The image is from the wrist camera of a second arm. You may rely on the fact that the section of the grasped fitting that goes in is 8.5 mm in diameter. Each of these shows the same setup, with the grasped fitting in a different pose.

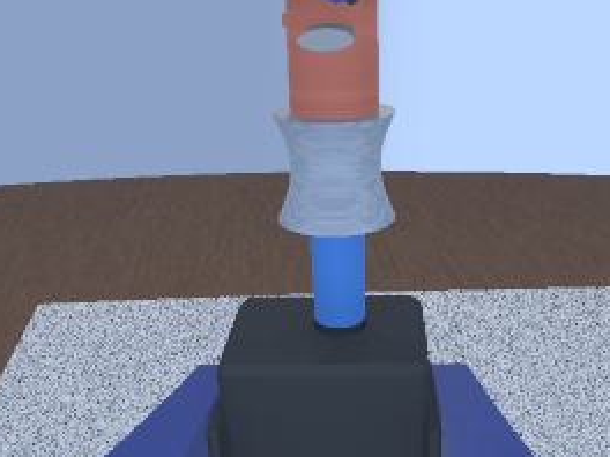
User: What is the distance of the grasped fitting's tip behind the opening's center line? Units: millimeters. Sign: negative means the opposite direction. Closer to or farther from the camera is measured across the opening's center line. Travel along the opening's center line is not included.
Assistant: 0.0

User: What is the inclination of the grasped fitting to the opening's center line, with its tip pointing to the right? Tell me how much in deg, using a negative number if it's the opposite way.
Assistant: 0

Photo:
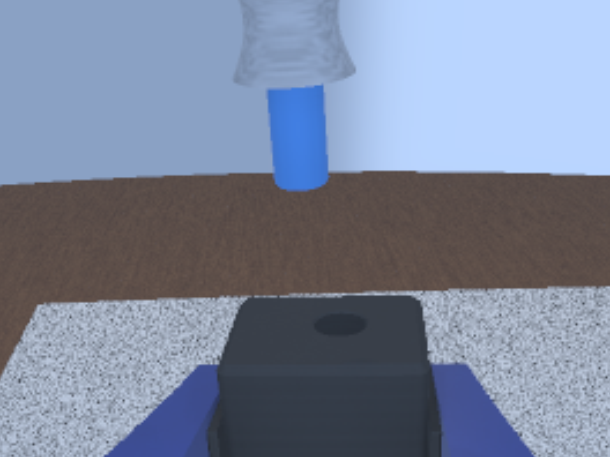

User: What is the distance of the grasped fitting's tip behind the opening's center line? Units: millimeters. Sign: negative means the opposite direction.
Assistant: 2.3

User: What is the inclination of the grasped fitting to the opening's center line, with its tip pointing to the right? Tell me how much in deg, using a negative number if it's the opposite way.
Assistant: 2

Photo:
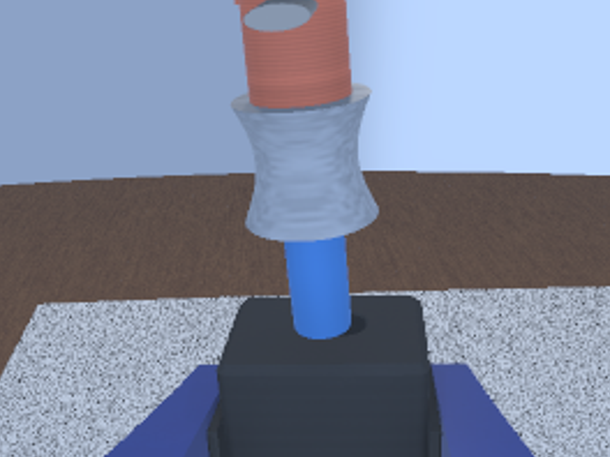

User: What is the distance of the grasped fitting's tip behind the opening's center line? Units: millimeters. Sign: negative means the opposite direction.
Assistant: -12.6

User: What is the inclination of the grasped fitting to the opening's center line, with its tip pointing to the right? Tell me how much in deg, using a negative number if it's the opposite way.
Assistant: 3

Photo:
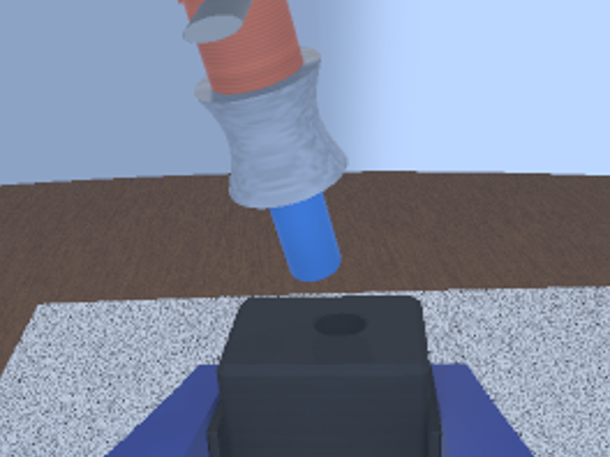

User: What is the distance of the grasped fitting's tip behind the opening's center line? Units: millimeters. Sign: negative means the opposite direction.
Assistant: 1.1

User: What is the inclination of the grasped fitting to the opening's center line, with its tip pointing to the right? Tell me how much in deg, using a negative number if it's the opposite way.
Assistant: 12

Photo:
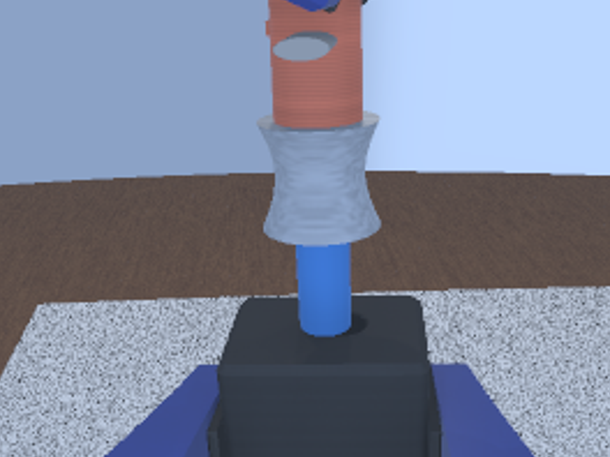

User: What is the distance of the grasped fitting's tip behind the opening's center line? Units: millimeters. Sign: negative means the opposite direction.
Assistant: -0.8

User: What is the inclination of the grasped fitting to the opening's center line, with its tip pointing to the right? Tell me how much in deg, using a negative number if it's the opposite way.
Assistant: 0

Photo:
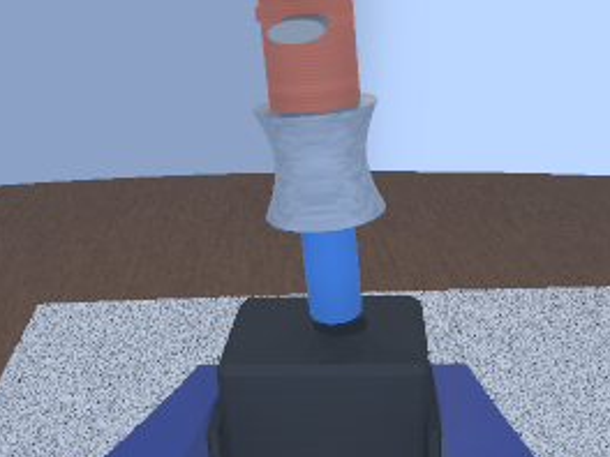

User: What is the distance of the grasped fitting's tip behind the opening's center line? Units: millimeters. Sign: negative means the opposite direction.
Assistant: -1.8

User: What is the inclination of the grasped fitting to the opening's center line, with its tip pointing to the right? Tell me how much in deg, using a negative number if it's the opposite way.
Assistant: 4

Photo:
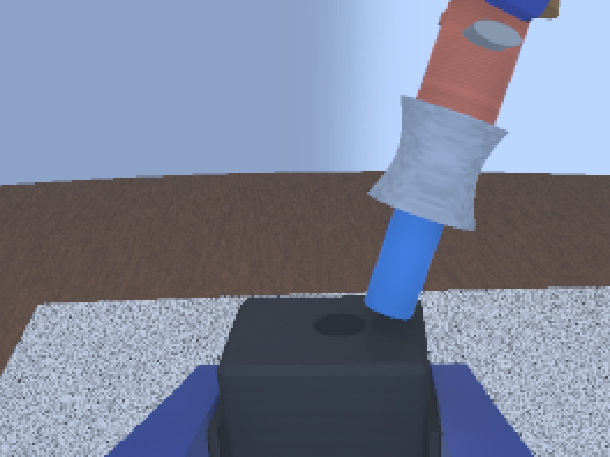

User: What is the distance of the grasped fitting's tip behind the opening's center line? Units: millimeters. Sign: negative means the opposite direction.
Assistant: 1.5

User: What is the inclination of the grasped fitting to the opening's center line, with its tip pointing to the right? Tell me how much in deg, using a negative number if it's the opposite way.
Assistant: -19

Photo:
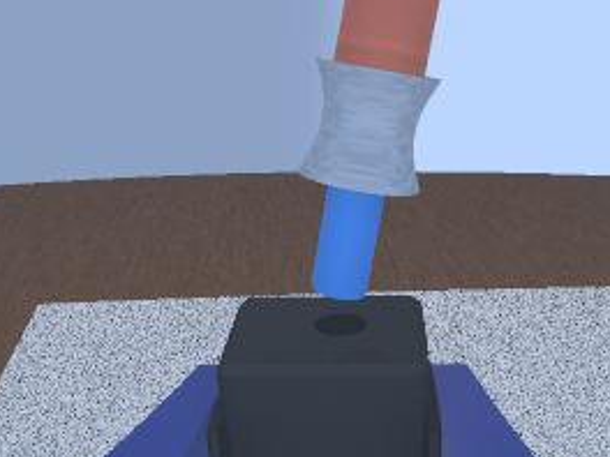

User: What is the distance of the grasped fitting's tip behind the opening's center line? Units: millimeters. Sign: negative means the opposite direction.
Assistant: -6.3

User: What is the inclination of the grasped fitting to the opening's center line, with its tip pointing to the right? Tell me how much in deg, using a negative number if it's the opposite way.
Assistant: -11
